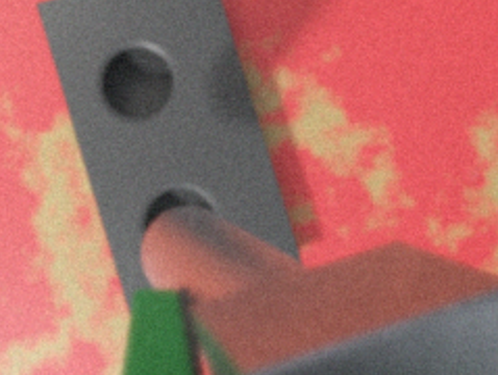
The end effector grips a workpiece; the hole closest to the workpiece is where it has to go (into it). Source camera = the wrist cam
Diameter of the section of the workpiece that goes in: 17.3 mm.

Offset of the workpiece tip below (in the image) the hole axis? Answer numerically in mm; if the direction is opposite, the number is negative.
-1.4
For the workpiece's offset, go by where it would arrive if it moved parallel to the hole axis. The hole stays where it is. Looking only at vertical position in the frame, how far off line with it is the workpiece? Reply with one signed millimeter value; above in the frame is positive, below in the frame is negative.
+1.4 mm
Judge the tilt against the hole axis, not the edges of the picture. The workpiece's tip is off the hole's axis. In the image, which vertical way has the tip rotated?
Up
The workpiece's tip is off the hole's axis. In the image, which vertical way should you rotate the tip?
Down
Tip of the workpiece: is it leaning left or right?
Left.
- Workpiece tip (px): (188, 252)
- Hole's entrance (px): (180, 224)
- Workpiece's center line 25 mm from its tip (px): (227, 288)
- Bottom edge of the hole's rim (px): (180, 261)
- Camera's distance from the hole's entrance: 17.3 cm
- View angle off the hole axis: 9 degrees
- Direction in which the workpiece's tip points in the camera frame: [-0.13, -0.01, 0.99]
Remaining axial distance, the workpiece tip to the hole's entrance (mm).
Hard to tell when looking along the axis: probably 35 to 54 mm. A look from the side would help.
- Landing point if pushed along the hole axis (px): (173, 219)
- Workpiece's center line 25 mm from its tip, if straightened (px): (201, 284)
